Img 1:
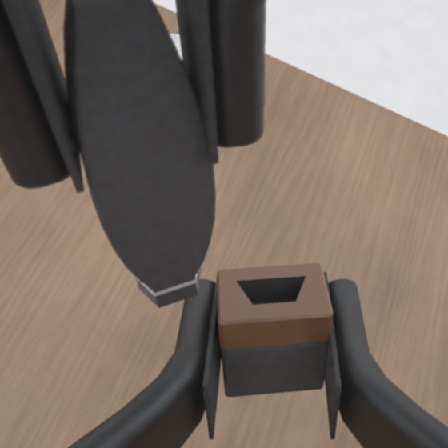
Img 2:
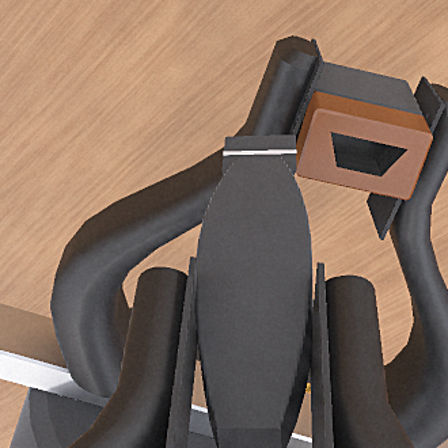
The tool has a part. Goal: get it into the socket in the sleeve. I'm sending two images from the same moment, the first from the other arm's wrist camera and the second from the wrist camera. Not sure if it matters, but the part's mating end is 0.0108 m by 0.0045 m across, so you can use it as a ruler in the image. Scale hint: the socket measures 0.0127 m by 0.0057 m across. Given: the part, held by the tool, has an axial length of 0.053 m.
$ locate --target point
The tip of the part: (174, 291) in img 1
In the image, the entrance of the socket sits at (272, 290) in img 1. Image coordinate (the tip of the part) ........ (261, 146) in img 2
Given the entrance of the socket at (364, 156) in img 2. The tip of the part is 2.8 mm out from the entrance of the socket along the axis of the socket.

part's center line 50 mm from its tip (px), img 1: (114, 18)
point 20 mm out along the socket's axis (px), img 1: (273, 202)
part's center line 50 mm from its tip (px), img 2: (250, 419)
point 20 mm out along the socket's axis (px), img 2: (382, 221)
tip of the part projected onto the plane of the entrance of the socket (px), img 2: (260, 139)
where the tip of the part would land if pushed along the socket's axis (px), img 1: (176, 301)

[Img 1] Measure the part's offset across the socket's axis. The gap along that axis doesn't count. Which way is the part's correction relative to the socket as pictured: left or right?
Right

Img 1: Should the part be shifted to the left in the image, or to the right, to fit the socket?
It should be shifted to the right.

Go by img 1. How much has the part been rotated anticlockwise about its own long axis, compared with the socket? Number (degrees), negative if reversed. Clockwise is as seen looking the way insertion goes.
17

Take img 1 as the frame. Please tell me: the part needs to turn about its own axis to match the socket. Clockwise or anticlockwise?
clockwise

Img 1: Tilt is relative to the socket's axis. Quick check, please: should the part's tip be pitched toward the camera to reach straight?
Yes

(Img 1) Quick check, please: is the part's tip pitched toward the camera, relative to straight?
No
